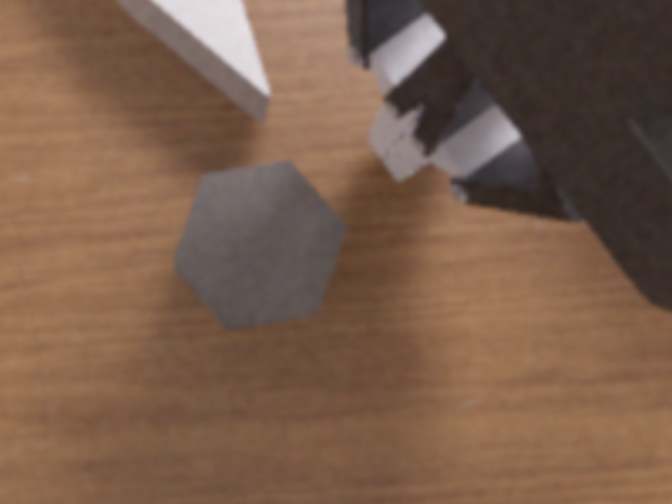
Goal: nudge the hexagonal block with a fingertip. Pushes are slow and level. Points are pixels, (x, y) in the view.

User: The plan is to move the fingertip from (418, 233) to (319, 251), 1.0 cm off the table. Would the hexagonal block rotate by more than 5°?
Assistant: No
